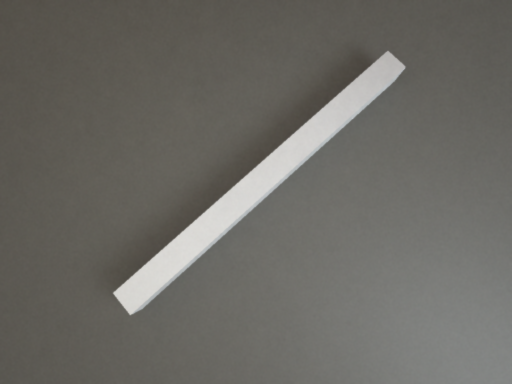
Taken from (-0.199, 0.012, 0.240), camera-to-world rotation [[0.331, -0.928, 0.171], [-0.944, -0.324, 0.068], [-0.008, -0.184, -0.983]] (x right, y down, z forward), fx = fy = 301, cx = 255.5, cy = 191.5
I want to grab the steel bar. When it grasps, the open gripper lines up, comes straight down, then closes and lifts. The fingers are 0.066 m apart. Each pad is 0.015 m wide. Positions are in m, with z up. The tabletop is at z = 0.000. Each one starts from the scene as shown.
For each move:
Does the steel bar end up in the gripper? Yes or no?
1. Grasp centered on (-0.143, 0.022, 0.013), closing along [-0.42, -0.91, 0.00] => Yes
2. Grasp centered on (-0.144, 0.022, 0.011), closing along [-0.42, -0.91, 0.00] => Yes
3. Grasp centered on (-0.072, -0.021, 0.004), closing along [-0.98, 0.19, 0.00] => No
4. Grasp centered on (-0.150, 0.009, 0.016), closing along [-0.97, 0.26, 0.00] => No
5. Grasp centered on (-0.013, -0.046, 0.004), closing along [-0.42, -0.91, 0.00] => No
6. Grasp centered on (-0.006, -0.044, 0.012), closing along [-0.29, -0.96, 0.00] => No
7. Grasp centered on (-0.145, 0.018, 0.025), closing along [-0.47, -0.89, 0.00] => No
